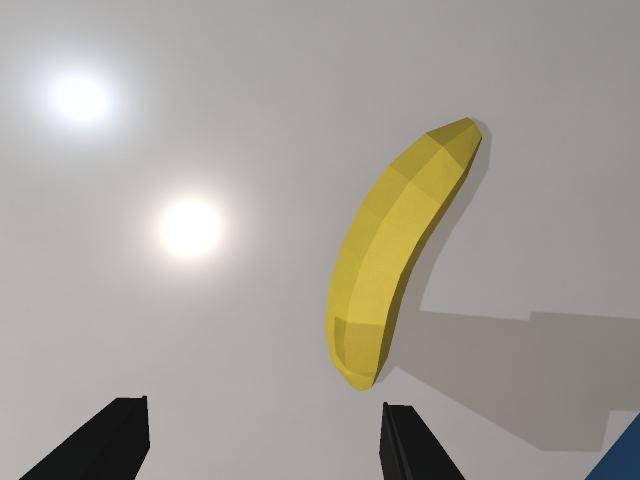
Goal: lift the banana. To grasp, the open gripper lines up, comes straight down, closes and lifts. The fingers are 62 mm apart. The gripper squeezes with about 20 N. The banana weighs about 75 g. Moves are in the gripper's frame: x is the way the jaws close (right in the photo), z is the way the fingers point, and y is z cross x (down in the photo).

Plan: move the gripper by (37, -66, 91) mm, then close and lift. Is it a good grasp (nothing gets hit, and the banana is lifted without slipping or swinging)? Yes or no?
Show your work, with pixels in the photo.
Open fingertips: (302, 148) and (450, 154)
Their height above the table: 17 mm
Way in: a finger hits the banana at (454, 175).
Answer: No

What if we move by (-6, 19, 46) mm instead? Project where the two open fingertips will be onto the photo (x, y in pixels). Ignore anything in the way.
(176, 388) and (343, 393)

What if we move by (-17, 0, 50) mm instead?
(146, 335) and (315, 340)
